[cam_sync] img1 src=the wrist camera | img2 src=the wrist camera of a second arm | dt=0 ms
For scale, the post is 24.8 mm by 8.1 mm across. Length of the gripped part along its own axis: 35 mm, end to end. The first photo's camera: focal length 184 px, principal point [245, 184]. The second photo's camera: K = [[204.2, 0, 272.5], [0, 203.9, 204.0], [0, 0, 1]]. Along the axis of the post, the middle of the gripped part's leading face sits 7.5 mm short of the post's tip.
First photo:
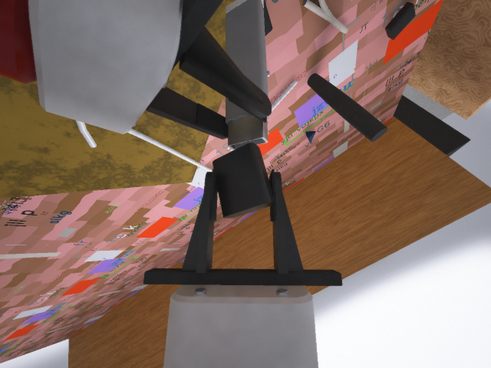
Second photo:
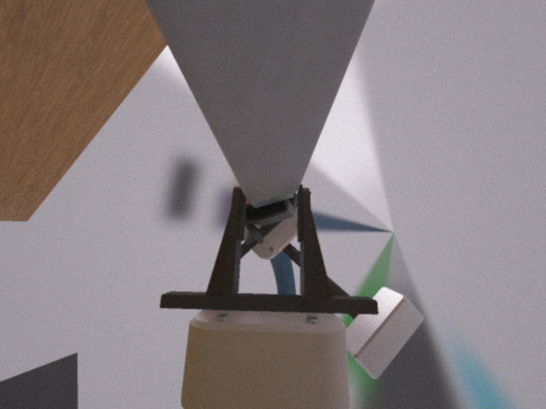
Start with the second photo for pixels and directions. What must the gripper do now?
Tilt the gripped part's back end 13° to the left and 4° toward the bottom of the picture, pivoting on its leading end. Shift the gripped part 4.8 mm to the right and 5.8 mm toward the top of the picture. Then push it straight on.
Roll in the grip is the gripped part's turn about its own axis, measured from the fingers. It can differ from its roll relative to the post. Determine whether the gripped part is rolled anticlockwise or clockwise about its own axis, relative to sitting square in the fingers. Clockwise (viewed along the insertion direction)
anticlockwise
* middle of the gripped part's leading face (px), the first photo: [235, 155]
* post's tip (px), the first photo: [247, 144]
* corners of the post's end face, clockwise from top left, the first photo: [227, 145], [263, 136], [268, 142], [233, 150]
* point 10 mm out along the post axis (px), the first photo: [248, 159]
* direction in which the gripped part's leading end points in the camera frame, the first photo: [-0.23, -0.93, 0.30]
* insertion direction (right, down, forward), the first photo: [-0.02, -0.98, 0.21]
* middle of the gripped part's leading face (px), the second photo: [264, 208]
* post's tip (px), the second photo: [271, 196]
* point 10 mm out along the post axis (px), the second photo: [272, 200]
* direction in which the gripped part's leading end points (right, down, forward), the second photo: [-0.22, -0.15, -0.96]
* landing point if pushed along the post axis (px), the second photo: [263, 205]
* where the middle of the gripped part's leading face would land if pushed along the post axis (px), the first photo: [235, 143]
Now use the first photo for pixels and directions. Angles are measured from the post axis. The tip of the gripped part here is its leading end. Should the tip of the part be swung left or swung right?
It should be swung right.
